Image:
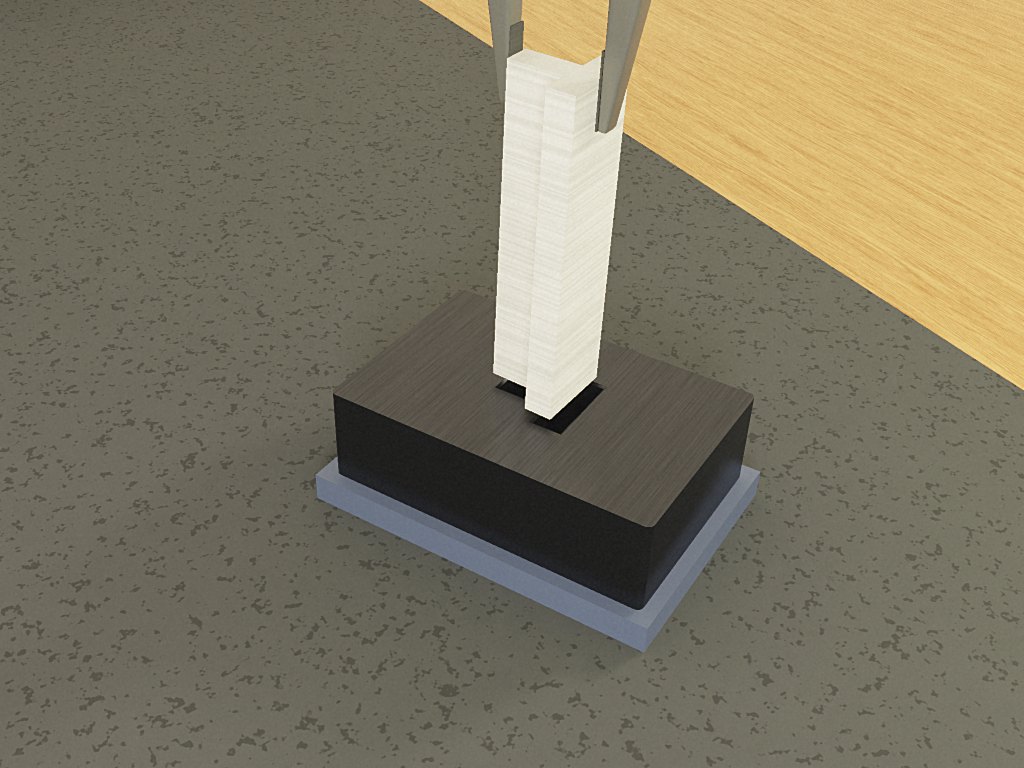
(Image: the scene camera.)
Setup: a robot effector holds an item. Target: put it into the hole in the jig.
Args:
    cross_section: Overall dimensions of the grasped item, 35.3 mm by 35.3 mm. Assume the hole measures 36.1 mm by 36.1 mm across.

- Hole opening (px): (543, 394)
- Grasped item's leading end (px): (537, 381)
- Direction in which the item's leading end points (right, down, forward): [-0.04, 0.80, 0.60]
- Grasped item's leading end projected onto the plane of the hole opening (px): (536, 389)
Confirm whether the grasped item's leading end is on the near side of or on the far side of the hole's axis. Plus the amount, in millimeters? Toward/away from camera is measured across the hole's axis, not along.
Far side, 3 mm
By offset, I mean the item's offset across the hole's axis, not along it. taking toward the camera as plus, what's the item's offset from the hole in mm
-3 mm
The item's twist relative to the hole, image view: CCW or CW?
CW
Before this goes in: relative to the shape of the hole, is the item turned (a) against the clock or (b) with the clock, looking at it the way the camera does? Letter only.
b
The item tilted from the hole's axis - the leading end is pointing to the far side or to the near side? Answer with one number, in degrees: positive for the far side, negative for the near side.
0.4
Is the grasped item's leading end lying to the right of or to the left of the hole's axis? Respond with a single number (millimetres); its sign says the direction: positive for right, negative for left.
-3
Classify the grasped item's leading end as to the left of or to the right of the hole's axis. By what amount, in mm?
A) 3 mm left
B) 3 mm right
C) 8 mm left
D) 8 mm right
A
